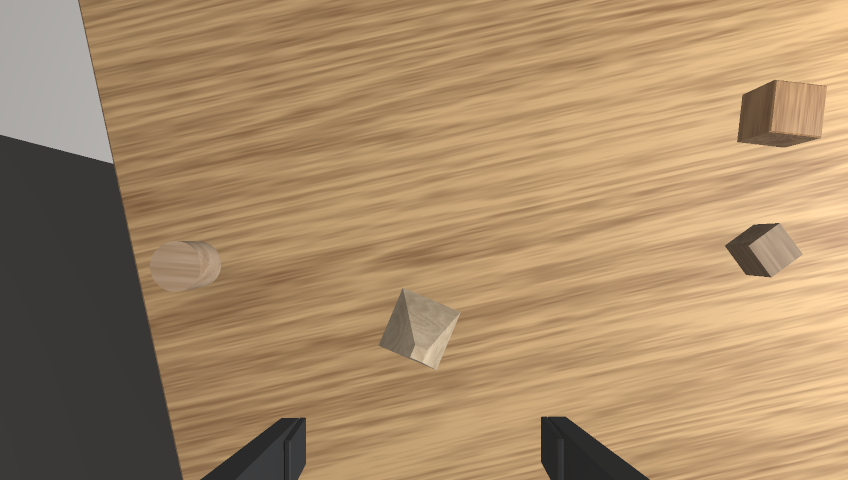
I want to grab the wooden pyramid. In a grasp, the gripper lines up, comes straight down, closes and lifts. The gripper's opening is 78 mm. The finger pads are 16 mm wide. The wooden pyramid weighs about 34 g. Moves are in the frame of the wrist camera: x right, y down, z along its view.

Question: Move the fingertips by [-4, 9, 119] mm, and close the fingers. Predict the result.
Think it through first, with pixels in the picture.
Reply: Open fingertips: [349, 372] and [484, 371]
Their height above the table: 56 mm
Way in: clear.
The fingers overlap it by 10 mm from their tips.
They meet a corner or a slope.
That's too steep for friction to hold.
Answer: It slips out as the fingers close.
